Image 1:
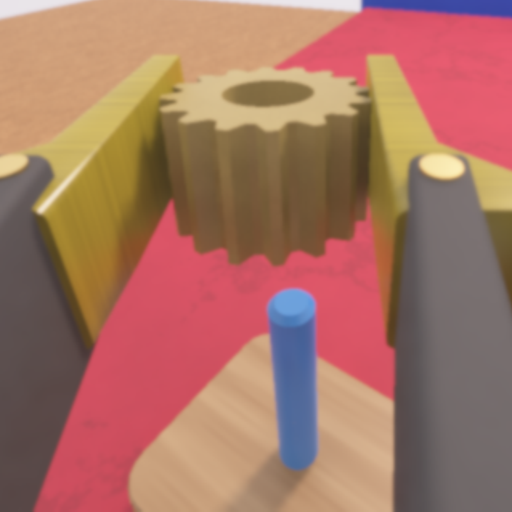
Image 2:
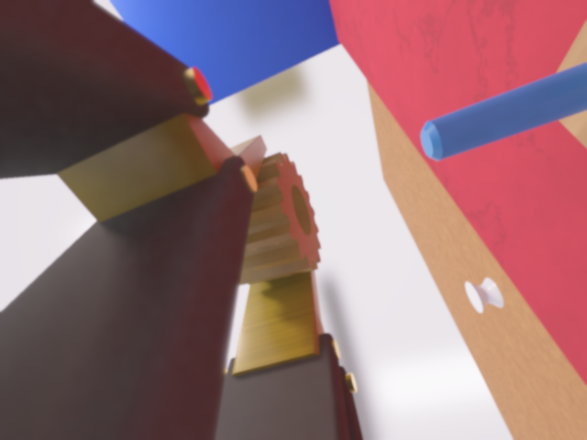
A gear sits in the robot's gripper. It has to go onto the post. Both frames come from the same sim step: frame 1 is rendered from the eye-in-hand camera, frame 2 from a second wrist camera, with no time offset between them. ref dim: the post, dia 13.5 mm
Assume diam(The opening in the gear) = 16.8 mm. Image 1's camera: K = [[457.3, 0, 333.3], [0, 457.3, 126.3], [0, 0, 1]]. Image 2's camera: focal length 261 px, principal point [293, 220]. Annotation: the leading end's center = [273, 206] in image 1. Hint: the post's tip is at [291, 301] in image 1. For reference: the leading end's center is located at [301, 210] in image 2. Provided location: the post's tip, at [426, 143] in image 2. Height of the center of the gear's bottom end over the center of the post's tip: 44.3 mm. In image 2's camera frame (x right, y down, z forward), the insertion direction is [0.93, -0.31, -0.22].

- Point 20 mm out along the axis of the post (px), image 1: [288, 244]
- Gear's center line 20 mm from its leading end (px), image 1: [269, 112]
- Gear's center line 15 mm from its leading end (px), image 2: [259, 222]
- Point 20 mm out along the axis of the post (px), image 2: [367, 164]
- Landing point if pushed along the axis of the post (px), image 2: [451, 159]
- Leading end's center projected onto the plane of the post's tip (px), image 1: [283, 356]
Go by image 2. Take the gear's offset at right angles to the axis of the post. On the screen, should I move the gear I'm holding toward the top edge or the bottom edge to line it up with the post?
top
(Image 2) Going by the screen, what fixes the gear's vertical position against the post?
Bring it higher
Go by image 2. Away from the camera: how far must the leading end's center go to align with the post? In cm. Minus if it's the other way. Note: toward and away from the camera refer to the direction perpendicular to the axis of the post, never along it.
1.6
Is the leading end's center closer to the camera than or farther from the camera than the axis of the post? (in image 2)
Closer
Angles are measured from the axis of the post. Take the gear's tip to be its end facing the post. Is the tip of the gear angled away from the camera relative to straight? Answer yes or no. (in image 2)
no
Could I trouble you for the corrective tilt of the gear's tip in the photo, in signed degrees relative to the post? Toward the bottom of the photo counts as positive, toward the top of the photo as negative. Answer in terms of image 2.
-2°
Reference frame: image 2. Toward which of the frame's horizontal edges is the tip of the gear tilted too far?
Toward the bottom edge
